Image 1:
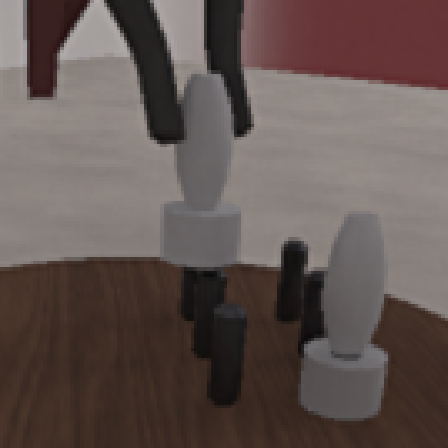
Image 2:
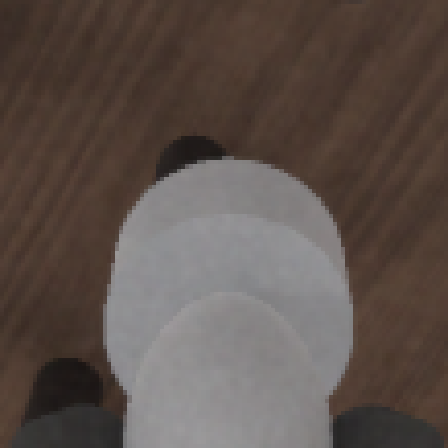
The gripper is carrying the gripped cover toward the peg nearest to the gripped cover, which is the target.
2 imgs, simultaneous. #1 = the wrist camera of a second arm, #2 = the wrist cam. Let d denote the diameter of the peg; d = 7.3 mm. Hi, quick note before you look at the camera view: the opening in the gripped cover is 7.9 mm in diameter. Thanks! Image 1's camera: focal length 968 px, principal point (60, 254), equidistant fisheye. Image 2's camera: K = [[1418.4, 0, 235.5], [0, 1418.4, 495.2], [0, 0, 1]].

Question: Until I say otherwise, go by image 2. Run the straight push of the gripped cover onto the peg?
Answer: No. Move the gripped cover 4 mm left. Then slide it straight on.
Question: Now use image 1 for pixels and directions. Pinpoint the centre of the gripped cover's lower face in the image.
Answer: (199, 258)
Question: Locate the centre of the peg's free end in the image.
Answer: (212, 268)
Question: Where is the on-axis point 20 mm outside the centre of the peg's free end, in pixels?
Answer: (218, 186)
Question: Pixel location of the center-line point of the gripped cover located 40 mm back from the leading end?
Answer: (205, 89)
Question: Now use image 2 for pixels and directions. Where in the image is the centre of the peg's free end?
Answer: (184, 249)
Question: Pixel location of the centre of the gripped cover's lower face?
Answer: (229, 268)
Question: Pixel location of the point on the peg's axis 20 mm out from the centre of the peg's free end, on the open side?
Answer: (172, 346)
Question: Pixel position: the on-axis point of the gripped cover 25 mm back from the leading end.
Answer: (228, 414)
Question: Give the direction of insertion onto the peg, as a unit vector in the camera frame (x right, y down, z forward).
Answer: [0.01, -0.50, 0.87]
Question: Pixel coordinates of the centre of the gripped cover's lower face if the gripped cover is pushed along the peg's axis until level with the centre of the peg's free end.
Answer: (230, 256)
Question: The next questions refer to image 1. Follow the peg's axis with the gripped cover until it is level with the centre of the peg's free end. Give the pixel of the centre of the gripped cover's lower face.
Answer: (198, 269)
